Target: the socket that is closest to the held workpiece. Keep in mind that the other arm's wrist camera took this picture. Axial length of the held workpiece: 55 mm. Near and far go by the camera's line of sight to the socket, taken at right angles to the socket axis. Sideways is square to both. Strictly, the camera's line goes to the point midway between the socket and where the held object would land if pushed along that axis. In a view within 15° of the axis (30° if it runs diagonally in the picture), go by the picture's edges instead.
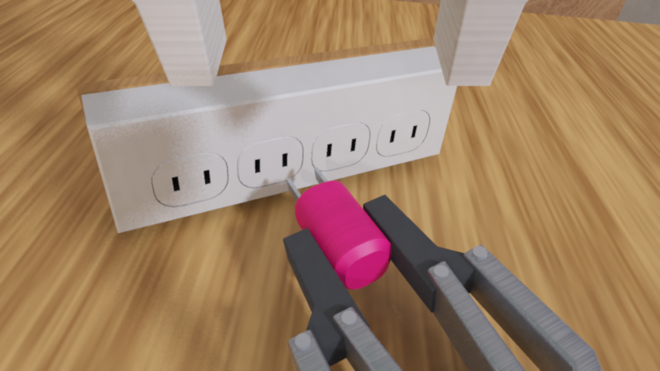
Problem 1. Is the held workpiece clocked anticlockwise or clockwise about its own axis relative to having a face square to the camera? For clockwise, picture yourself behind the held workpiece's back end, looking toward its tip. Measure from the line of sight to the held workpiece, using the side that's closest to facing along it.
Clockwise

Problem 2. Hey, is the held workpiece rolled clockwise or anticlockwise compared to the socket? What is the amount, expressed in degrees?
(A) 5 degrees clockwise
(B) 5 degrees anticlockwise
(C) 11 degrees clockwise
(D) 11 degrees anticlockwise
D

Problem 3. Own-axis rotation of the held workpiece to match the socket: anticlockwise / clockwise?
Clockwise

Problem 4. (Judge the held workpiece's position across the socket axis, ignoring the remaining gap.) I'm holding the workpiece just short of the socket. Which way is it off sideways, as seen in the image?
Right.

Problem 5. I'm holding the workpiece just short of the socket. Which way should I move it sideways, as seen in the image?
Left.

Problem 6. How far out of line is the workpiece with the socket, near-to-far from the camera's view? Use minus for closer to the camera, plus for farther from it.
+3.7 mm

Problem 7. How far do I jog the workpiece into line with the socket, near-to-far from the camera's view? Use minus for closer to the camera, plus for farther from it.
-3.7 mm
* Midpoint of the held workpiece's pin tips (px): [302, 178]
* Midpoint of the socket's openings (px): [271, 163]
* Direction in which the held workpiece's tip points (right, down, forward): [-0.44, -0.58, 0.68]
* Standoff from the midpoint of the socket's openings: 0.0150 m
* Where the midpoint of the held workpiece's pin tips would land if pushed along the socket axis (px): [289, 158]
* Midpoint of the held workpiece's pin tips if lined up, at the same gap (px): [284, 182]
